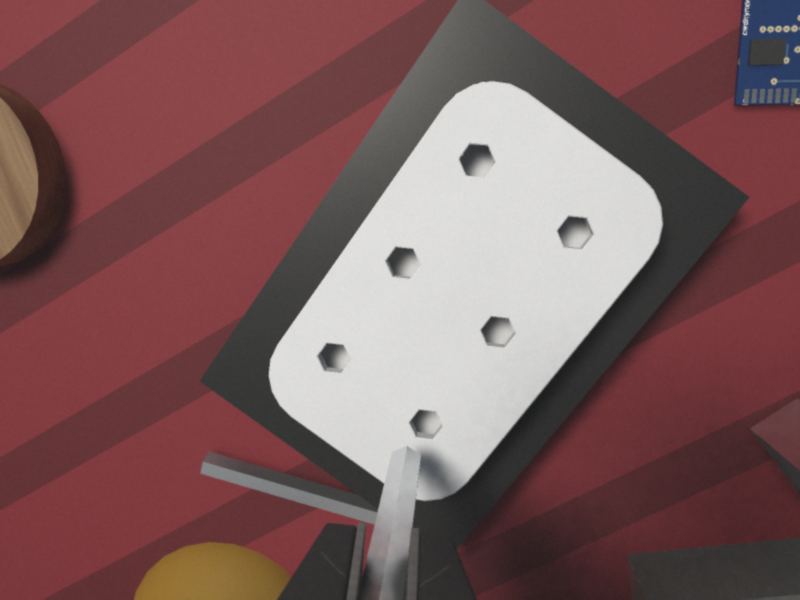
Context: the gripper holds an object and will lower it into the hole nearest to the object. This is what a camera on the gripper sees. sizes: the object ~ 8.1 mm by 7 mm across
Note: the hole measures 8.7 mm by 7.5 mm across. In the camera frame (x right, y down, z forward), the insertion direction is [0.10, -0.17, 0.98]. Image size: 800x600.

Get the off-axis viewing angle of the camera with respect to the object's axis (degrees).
23°
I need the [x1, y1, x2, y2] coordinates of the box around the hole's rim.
[410, 410, 441, 439]
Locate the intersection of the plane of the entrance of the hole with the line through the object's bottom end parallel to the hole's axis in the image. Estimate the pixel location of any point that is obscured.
[410, 440]
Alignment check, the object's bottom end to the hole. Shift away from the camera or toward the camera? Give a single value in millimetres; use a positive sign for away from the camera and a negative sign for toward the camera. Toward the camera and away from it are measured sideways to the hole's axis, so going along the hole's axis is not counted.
-5
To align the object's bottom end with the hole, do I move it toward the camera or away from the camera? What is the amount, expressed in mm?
Toward, 5 mm
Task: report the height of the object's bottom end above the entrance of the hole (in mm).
13 mm
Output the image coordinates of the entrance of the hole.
[426, 424]
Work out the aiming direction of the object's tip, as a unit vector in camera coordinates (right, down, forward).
[0.08, -0.16, 0.98]
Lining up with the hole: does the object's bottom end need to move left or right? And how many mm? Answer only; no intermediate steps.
Right, 3 mm
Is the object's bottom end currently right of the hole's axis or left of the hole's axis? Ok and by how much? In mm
Left, 3 mm
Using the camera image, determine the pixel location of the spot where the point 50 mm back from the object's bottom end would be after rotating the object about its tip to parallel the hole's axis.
[379, 584]
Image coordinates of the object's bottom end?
[405, 460]
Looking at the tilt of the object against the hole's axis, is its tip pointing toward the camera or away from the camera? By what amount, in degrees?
Away, 1°
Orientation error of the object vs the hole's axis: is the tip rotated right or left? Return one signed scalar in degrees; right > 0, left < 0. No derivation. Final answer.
-1
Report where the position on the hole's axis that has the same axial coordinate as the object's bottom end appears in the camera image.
[422, 444]
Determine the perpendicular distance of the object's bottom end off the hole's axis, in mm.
6 mm
